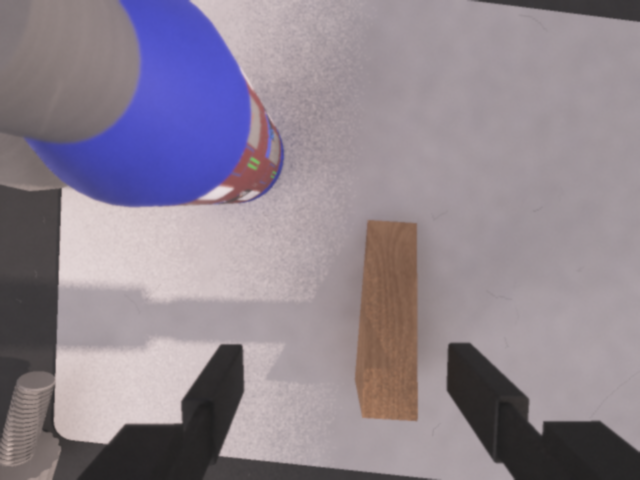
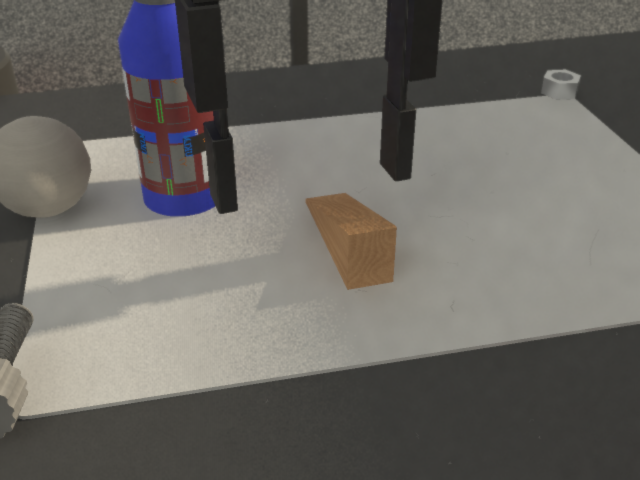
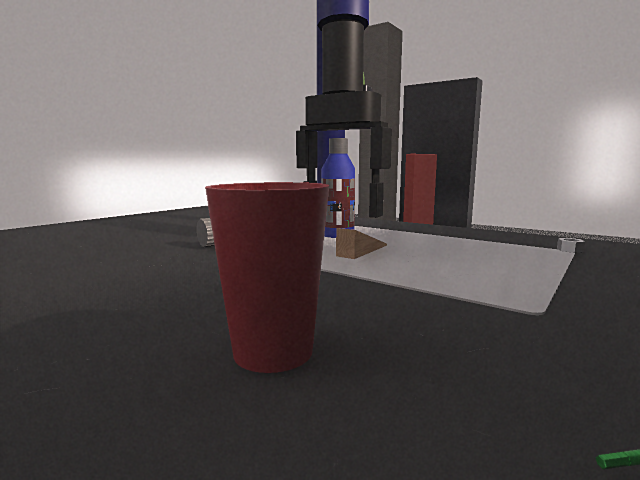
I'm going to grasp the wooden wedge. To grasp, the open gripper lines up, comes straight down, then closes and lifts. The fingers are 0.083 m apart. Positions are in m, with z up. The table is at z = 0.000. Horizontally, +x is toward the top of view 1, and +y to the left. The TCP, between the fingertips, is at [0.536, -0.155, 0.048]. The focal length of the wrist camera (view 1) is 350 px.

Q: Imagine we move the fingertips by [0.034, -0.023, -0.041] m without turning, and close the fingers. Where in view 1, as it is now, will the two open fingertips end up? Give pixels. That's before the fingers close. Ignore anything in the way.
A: [304, 267] and [465, 266]

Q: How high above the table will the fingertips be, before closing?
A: 0.006 m

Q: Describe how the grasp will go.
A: It's held firmly, and lifts cleanly.

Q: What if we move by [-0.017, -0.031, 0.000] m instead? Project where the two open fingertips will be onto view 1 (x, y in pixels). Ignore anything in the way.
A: [319, 407] and [518, 405]

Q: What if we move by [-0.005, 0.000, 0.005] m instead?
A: [241, 385] and [450, 384]
